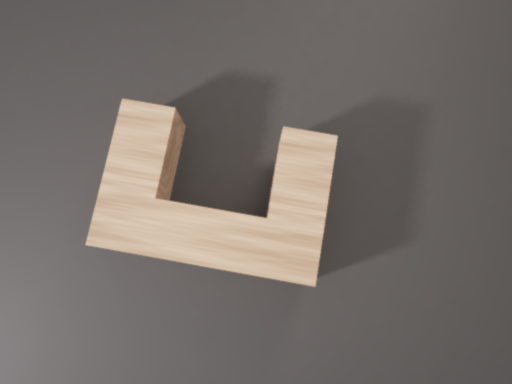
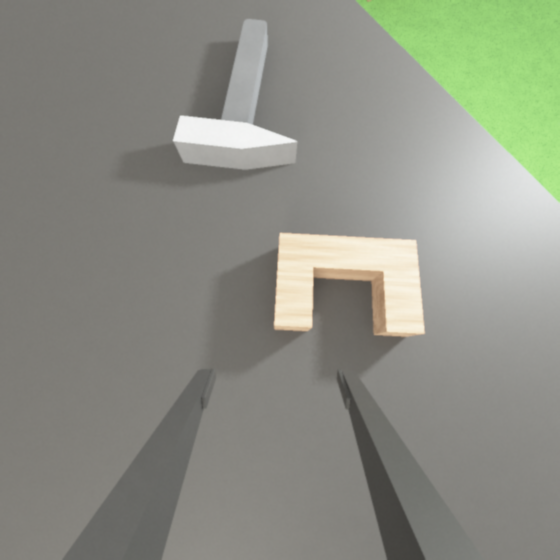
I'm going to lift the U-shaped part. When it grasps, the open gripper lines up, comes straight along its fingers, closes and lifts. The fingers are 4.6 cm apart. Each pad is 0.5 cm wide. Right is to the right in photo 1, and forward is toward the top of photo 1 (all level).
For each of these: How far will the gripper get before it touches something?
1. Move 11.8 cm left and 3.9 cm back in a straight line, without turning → All the way
